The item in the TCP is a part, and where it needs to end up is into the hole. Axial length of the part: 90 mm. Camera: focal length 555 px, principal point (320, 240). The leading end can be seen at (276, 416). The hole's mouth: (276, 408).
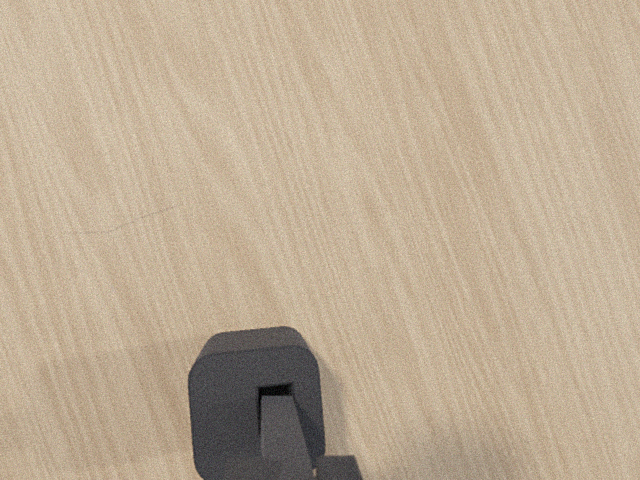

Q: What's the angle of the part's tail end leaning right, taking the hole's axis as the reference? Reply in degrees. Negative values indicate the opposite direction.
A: 0
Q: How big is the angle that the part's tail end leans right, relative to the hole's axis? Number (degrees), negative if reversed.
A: 0
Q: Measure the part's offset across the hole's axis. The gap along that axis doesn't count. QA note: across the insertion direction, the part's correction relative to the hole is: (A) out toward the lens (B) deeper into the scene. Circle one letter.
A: A
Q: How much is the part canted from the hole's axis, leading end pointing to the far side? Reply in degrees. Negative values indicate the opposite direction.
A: 0
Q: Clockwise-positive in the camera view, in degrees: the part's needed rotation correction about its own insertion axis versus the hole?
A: -6°
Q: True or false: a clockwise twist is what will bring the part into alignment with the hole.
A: False
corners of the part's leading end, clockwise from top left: (261, 396), (292, 396), (291, 437), (260, 438)
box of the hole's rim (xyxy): [257, 384, 295, 433]
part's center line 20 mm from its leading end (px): (279, 438)
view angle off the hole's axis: 15 deg
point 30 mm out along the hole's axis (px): (281, 442)
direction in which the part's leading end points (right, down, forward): [-0.12, 0.03, 0.99]
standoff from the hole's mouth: 0.1 mm
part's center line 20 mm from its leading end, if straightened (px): (279, 438)
